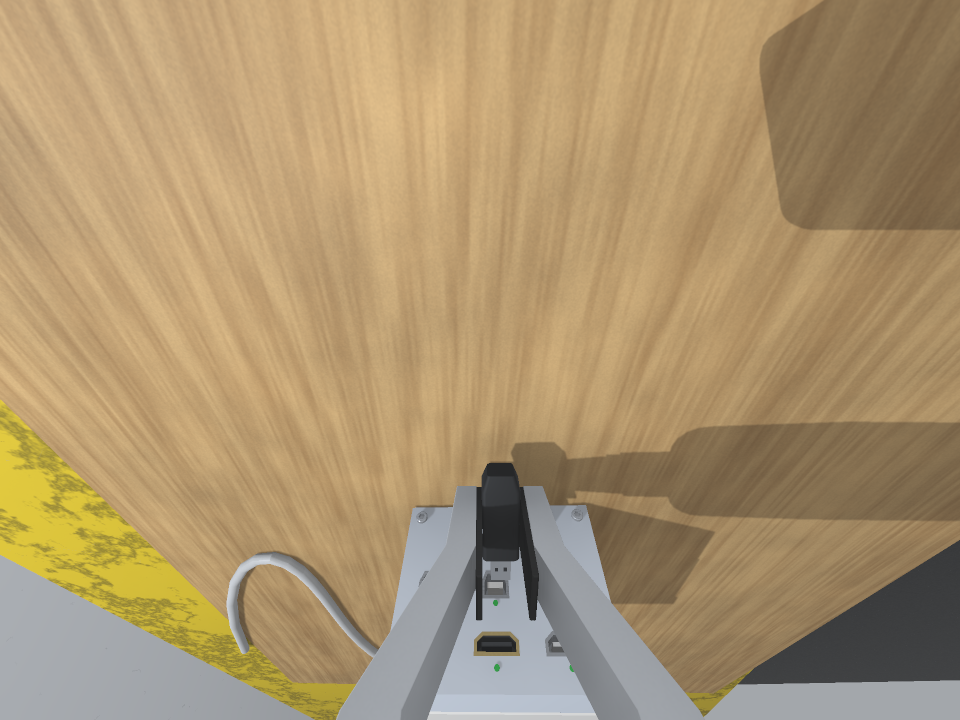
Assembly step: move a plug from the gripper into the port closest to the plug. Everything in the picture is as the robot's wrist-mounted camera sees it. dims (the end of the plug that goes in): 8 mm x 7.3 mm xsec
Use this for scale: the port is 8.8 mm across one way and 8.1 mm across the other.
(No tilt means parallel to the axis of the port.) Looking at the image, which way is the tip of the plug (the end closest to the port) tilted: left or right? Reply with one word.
left

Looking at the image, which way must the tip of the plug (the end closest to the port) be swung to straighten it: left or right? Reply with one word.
right

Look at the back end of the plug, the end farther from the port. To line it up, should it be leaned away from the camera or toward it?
Toward it

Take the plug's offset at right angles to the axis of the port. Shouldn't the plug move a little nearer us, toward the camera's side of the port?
Yes

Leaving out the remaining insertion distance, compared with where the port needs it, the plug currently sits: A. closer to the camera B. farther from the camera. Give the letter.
B

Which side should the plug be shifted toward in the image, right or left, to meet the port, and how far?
Left, 2 mm
